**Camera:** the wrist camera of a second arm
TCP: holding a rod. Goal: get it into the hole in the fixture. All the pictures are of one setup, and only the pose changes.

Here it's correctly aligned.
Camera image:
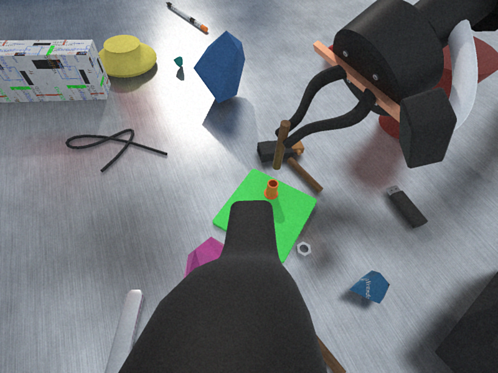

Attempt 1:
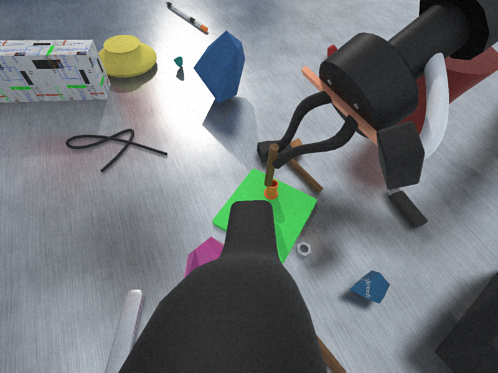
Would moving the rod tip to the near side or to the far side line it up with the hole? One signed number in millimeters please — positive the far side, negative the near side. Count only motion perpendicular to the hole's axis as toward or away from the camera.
4
